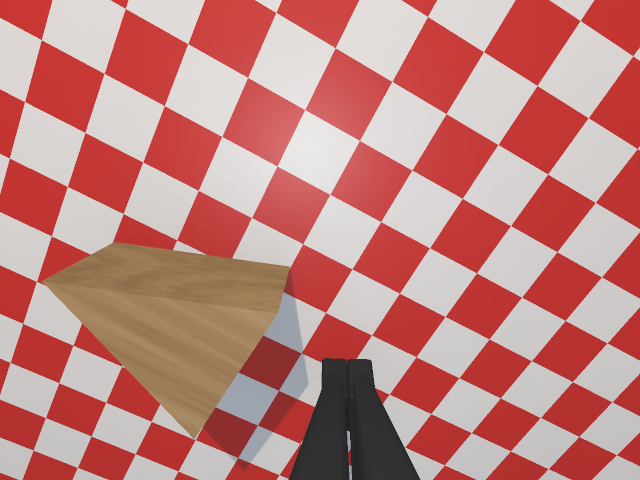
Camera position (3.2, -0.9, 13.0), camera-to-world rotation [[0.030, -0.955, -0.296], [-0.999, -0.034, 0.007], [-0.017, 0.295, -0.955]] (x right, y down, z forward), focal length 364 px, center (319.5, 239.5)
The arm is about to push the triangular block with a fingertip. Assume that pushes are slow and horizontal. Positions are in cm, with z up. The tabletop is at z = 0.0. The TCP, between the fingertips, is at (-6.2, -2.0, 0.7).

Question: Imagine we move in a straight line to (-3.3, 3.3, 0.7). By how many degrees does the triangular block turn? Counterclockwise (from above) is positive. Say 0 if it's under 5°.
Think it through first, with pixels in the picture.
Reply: The push goes from (345, 376) to (209, 305).
In the picture, it goes mostly left.
The center of mass is at (194, 318). Projected to the push's height, it's at (204, 303).
The push's line passes through the center of mass.
Pushing left, through the center of mass, slides it with almost no turn.
Answer: 0

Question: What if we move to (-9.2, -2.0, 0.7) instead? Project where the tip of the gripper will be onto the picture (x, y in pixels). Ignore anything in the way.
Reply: (342, 435)
